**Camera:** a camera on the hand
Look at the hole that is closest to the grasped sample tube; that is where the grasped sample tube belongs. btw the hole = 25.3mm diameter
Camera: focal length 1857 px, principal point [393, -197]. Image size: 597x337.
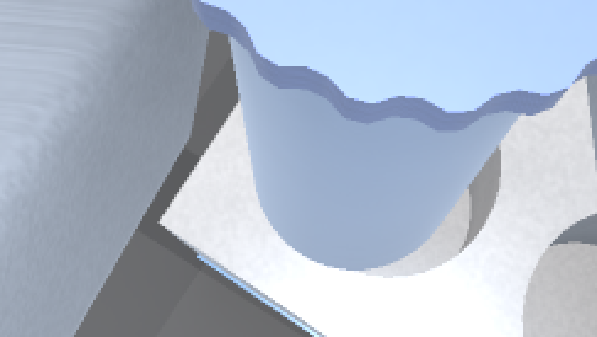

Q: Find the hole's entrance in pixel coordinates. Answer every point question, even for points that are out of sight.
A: [390, 163]
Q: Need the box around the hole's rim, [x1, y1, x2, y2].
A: [279, 52, 500, 277]
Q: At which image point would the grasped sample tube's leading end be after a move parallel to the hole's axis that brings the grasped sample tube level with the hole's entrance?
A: [355, 166]
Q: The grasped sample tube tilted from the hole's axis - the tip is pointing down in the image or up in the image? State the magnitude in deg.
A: down, 1.3 degrees
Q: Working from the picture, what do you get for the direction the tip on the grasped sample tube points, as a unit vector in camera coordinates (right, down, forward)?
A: [-0.05, 0.32, 0.95]
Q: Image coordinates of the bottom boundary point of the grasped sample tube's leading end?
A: [354, 260]
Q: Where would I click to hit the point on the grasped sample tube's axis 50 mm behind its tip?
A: [372, 91]
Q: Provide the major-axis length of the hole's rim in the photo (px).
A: 225 px
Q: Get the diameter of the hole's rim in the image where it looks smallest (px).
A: 220 px
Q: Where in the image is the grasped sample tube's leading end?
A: [355, 166]
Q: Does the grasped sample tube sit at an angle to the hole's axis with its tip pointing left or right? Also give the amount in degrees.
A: left, 1.7 degrees
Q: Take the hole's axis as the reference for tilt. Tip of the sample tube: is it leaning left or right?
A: Left.
